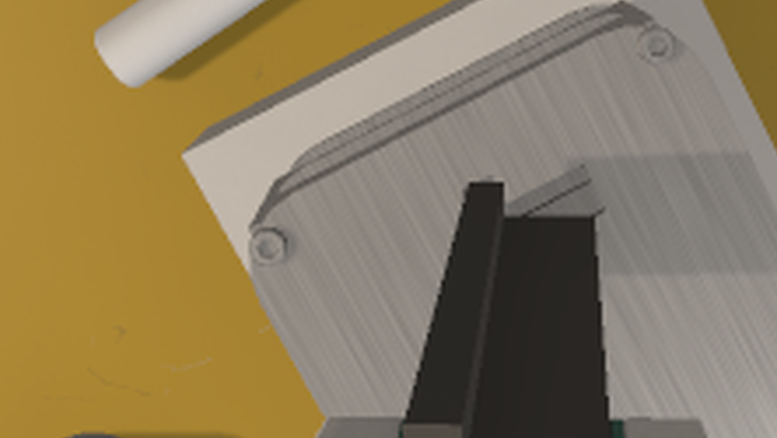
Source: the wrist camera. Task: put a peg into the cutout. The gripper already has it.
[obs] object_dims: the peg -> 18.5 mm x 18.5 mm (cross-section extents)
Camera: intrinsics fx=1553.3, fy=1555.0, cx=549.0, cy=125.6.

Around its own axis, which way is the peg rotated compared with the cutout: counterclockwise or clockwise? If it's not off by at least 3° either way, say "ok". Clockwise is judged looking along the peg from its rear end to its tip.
clockwise

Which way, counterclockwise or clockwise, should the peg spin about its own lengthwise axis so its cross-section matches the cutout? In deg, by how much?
counterclockwise, 27°

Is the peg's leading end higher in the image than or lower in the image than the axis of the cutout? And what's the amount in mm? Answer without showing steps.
lower, 1.3 mm

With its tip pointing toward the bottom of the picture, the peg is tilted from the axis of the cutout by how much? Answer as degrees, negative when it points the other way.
-2

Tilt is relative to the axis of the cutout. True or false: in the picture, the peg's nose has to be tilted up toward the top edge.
False

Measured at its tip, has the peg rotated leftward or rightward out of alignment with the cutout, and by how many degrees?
Rightward, 5°

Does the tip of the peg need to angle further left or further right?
Further left

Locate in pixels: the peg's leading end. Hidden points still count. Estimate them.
(531, 243)

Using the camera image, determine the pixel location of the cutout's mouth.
(541, 214)

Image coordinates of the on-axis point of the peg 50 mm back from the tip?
(522, 357)

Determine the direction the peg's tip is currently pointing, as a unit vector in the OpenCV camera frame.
[0.01, -0.19, 0.98]

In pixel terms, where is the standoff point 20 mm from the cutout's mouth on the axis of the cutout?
(551, 243)

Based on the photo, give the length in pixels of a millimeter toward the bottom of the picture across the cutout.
6.3

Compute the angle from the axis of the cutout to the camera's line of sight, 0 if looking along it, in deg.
12°

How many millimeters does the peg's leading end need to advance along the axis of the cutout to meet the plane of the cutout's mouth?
Unclear from nearly end-on: probably 11 to 36 mm. A look from the side would settle it.

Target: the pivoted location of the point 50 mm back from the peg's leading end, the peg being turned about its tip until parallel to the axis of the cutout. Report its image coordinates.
(558, 339)
